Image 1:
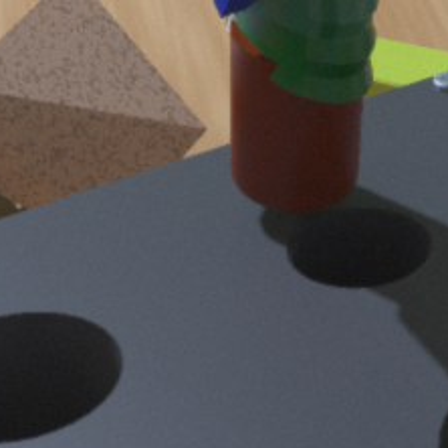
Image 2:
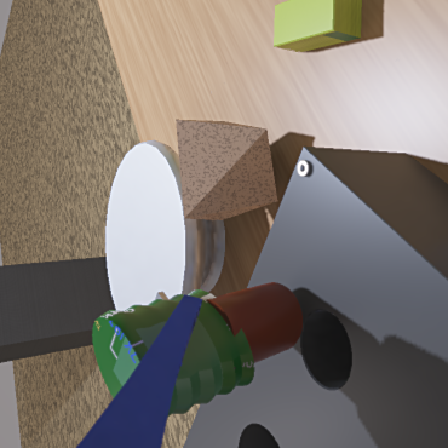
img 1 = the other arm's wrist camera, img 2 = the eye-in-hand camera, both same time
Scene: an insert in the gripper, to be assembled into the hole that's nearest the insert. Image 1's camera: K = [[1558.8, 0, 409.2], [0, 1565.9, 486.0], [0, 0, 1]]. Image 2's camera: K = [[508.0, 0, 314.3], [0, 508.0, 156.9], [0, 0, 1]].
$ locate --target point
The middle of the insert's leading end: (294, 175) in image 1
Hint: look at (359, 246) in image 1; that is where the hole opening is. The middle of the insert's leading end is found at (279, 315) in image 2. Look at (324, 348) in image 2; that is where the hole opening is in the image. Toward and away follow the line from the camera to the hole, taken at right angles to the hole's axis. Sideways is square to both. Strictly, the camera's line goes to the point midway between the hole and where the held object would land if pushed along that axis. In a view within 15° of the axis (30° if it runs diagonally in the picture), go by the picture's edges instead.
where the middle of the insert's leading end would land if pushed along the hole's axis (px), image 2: (292, 312)
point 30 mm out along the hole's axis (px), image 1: (348, 84)

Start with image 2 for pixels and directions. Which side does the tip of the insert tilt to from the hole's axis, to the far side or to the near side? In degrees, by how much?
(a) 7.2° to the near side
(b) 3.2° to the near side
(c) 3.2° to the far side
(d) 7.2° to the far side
d

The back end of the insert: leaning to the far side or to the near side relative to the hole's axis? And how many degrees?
near side, 7.2°
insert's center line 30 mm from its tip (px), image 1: (299, 21)
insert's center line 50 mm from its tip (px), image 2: (144, 360)
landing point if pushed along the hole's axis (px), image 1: (297, 203)
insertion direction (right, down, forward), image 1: [0.04, 0.74, 0.67]
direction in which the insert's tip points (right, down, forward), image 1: [-0.08, 0.67, 0.74]
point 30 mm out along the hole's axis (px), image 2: (244, 371)

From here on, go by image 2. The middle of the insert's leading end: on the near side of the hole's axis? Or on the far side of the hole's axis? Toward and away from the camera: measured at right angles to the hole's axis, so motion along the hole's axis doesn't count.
far side

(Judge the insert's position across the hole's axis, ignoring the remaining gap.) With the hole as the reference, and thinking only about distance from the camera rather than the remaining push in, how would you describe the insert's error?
Further from the camera than the target

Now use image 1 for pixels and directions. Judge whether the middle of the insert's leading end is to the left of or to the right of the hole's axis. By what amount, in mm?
left, 10.1 mm

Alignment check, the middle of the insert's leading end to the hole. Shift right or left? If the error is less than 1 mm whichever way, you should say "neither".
right

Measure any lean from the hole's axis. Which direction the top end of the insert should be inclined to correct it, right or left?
It should be inclined to the left.
